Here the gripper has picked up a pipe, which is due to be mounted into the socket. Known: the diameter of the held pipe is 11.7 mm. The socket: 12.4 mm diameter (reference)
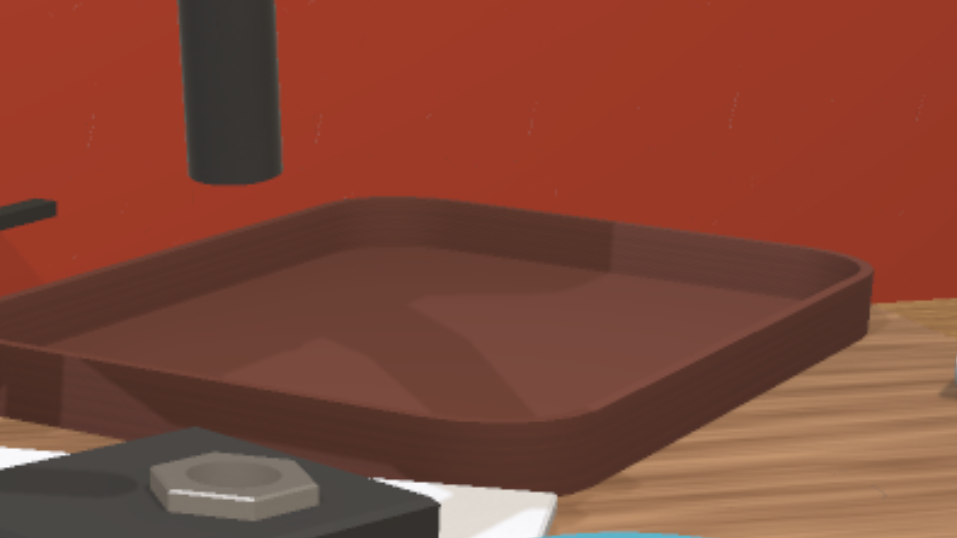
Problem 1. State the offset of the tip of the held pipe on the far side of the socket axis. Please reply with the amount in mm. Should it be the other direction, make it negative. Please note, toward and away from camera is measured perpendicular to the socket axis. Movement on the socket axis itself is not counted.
-4.0
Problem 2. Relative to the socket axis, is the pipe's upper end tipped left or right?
Left
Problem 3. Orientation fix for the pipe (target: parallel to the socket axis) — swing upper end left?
No
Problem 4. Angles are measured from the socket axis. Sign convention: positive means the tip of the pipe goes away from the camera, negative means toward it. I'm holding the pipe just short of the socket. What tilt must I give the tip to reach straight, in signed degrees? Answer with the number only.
-7
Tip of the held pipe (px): (235, 171)
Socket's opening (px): (233, 474)
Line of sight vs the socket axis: 74°
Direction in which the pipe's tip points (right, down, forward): [0.04, 0.89, 0.45]
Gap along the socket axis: 39.6 mm
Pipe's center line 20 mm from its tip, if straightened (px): (239, 4)
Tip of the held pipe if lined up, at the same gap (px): (241, 165)
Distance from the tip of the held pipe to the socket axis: 4.1 mm
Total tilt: 8°
